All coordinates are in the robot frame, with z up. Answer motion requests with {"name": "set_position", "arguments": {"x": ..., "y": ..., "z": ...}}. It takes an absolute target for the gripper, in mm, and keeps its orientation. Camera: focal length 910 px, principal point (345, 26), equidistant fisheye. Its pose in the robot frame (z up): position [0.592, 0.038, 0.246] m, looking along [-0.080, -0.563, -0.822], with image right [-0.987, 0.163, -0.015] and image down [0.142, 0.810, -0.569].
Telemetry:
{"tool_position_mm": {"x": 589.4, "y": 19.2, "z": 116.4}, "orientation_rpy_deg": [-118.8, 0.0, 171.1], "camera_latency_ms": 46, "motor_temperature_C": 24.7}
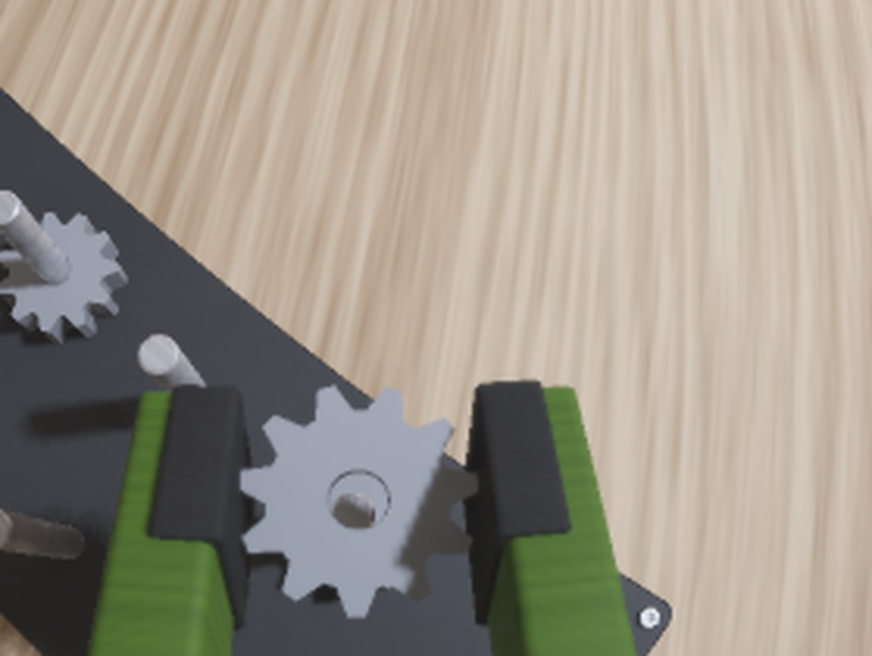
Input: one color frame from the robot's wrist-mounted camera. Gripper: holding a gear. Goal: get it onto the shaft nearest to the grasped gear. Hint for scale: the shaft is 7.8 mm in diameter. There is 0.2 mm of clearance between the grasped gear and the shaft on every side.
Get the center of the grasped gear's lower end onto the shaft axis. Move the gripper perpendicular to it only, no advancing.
{"name": "set_position", "arguments": {"x": 590.4, "y": 18.7, "z": 116.4}}
